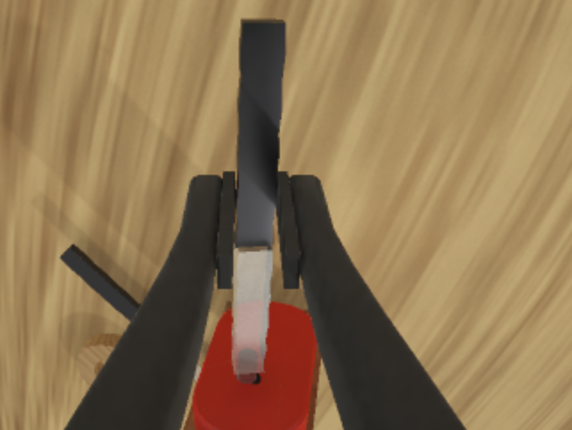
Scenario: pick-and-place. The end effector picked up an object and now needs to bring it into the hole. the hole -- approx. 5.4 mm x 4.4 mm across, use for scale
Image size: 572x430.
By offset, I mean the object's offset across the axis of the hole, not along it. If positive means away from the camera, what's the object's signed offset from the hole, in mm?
-1 mm
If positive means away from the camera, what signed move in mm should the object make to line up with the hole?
+1 mm
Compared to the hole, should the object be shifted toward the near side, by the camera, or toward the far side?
Toward the far side, 1 mm.
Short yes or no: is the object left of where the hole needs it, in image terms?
Yes
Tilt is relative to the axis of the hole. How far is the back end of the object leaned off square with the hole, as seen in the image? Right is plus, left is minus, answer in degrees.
2°
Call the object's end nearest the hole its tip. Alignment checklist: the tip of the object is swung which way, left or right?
left
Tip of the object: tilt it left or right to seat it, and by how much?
Right by 2°
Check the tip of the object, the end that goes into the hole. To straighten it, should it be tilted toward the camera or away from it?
Toward the camera
